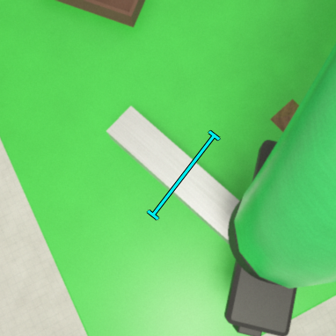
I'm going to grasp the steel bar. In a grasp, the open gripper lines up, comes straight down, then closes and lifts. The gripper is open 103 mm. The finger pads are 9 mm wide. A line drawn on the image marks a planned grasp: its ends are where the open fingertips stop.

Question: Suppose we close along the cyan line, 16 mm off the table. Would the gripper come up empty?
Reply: No.
